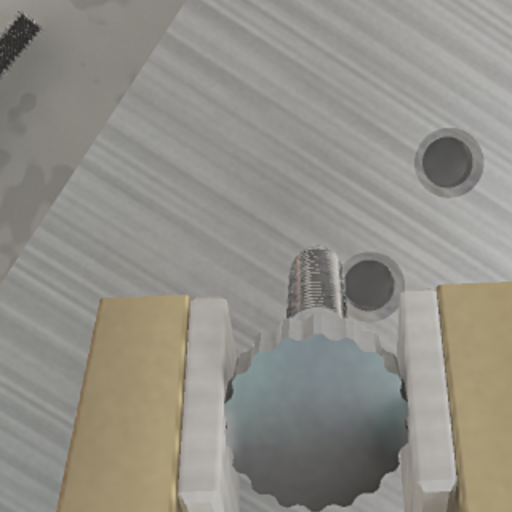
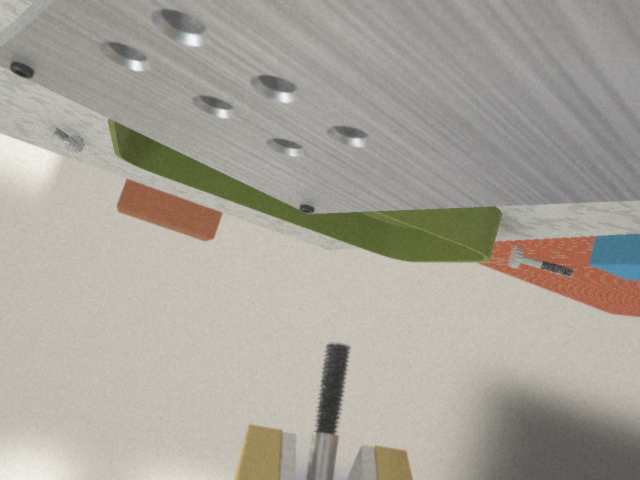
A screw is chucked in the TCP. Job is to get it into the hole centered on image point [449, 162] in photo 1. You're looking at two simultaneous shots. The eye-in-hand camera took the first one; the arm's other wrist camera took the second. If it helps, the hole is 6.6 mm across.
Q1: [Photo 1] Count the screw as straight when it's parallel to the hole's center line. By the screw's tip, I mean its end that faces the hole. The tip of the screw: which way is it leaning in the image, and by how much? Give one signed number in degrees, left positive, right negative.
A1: -3°
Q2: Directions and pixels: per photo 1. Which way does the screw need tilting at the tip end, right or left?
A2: Left
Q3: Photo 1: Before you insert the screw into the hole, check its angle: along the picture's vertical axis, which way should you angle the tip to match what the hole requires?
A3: Down
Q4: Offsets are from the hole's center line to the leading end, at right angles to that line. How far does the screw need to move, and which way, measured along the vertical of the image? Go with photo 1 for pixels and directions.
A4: 7 mm toward the top
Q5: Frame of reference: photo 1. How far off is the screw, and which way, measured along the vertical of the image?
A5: 7 mm toward the bottom
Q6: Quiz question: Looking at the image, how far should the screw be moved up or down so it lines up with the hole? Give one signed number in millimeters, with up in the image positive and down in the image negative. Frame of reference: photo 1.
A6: +7 mm
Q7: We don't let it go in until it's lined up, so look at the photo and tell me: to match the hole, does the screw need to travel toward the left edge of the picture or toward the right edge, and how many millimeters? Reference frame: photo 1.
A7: Toward the right edge, 19 mm
